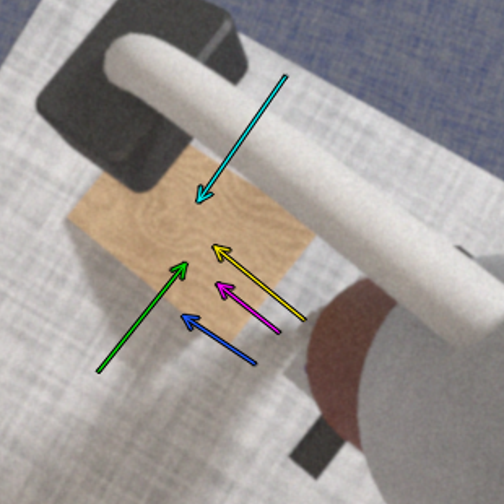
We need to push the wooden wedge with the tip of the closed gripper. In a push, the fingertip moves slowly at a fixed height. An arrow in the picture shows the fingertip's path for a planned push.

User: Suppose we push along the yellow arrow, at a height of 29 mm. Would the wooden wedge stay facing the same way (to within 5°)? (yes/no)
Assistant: yes
